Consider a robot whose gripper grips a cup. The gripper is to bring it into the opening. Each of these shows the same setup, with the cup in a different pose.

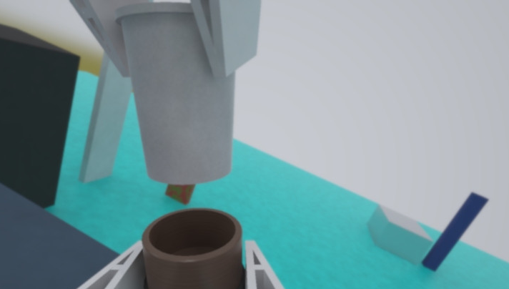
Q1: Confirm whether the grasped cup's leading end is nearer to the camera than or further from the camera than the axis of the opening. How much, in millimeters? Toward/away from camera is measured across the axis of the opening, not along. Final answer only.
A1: nearer, 0.5 mm
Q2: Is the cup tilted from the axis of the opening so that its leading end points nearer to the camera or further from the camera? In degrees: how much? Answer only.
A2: 0 degrees
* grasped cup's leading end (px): (190, 169)

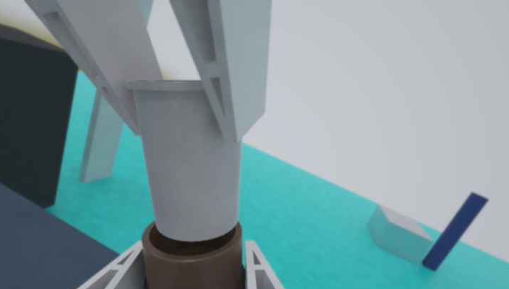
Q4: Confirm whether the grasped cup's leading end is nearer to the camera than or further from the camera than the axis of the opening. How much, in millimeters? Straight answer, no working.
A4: nearer, 4.3 mm
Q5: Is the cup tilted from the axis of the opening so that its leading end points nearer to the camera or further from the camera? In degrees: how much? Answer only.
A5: 0 degrees
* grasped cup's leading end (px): (197, 218)

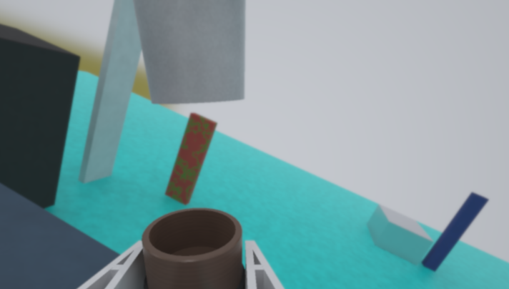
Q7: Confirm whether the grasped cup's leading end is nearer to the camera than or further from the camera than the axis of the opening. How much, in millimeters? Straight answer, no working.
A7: nearer, 2.6 mm
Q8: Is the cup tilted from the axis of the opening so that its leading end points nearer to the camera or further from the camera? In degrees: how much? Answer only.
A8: nearer, 2 degrees
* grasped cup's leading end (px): (199, 100)

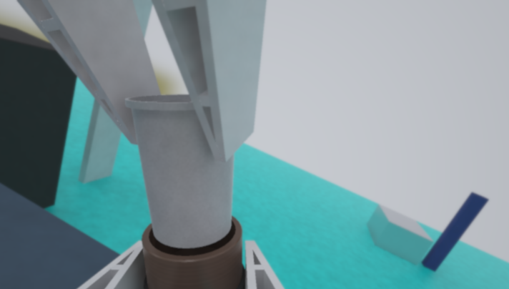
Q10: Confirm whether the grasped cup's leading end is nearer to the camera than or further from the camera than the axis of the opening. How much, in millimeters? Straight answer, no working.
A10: 0.0 mm
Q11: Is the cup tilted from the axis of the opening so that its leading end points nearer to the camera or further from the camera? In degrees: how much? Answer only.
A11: 0 degrees
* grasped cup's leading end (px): (193, 225)

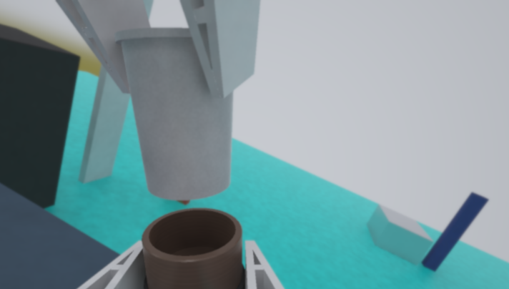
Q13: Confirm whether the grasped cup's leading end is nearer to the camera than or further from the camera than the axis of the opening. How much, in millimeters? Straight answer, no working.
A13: nearer, 0.1 mm
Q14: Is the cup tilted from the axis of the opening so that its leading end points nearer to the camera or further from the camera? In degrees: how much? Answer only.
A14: 0 degrees
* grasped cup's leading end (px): (189, 182)

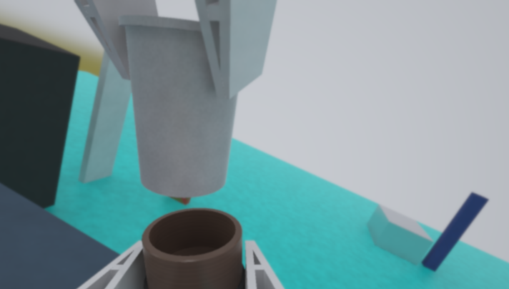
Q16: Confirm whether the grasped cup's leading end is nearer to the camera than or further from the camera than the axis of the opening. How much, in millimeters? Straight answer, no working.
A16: nearer, 1.4 mm
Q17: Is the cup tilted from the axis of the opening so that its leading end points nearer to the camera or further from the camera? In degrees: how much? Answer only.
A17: further, 4 degrees
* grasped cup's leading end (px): (184, 177)

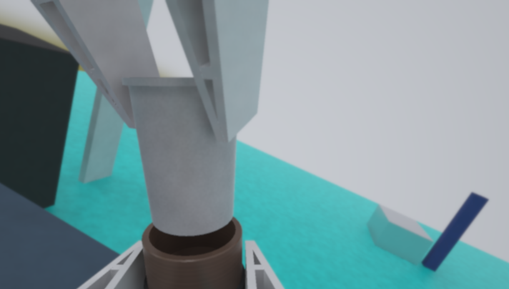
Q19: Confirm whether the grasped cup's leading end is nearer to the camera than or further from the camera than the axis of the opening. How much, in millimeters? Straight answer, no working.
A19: nearer, 2.4 mm
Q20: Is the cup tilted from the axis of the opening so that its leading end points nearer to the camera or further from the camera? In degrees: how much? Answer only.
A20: 0 degrees
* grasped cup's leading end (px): (193, 213)

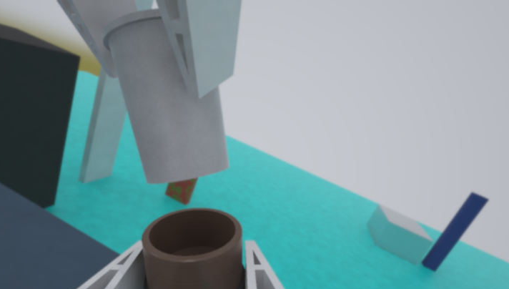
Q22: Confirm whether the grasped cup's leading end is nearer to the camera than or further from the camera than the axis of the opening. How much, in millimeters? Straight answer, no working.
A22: nearer, 0.1 mm
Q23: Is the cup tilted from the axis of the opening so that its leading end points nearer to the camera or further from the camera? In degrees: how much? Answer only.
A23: nearer, 13 degrees
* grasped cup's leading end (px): (189, 173)
